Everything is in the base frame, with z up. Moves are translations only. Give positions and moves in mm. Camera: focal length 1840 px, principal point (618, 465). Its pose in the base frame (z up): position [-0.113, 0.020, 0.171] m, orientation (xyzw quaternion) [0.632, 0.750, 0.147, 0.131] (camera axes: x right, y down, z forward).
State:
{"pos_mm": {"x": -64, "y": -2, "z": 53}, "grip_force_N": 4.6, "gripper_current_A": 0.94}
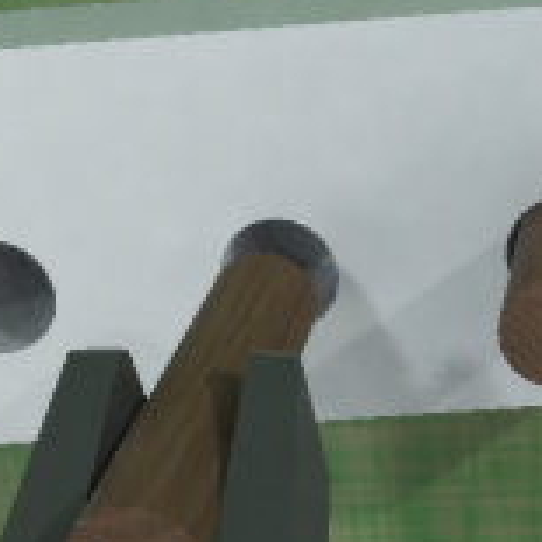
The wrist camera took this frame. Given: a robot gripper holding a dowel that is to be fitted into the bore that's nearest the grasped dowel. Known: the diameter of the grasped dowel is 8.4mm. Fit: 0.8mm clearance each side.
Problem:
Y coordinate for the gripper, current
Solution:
-2 mm

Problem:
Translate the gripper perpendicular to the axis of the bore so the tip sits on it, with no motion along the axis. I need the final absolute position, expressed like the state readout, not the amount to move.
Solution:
{"x": -63, "y": -3, "z": 53}
